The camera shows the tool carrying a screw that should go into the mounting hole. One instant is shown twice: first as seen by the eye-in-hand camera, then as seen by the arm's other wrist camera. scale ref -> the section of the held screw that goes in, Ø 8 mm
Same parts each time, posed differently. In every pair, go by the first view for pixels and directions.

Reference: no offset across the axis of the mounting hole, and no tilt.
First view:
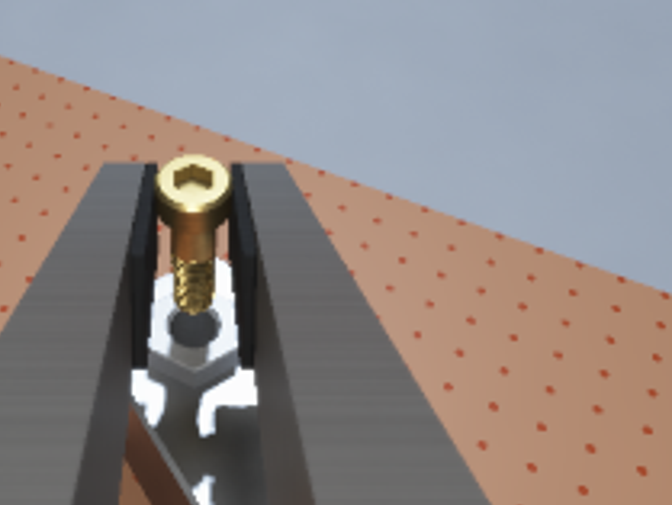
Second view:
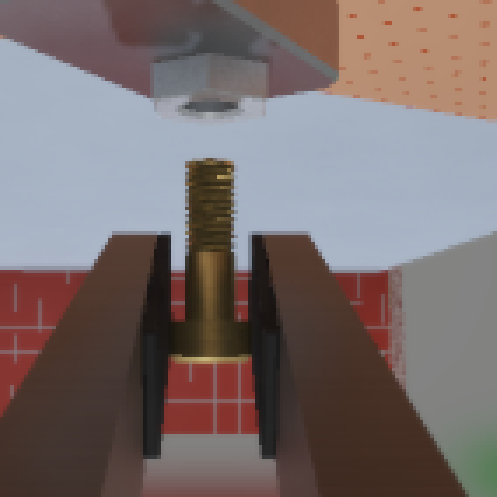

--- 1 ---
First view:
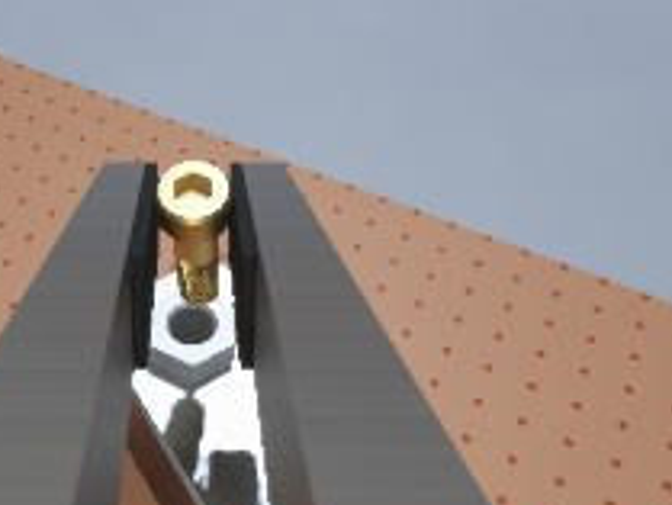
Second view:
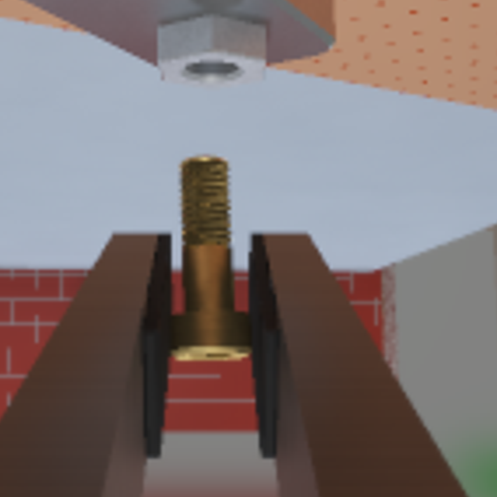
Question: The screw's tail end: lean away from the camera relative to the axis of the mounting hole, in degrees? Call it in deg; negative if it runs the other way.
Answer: -6.3
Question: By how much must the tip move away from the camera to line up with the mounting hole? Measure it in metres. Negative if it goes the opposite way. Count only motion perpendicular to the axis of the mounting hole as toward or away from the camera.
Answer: 0.0035
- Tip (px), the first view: (199, 288)
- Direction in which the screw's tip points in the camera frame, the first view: [0.04, 0.65, 0.76]

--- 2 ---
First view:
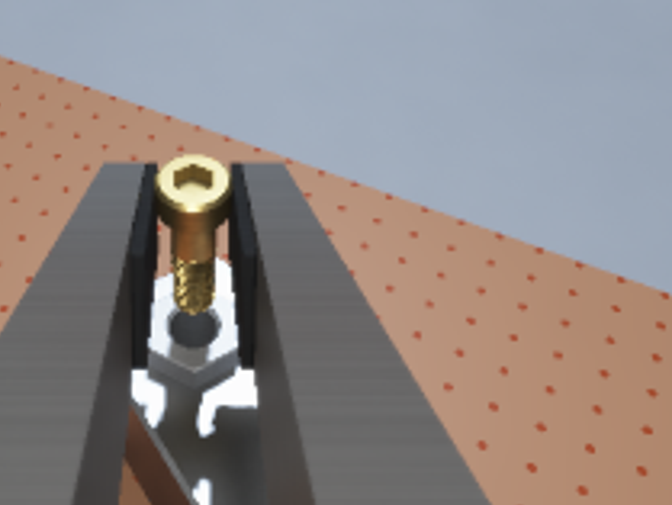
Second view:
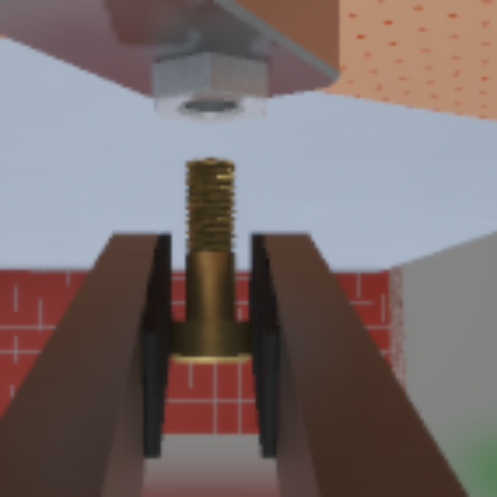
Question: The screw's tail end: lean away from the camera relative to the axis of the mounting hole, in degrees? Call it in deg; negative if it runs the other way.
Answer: 0.0
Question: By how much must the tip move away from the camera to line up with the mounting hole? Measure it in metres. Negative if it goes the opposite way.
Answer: 0.0000
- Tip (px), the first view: (193, 296)
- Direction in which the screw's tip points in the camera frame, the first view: [0.00, 0.74, 0.68]
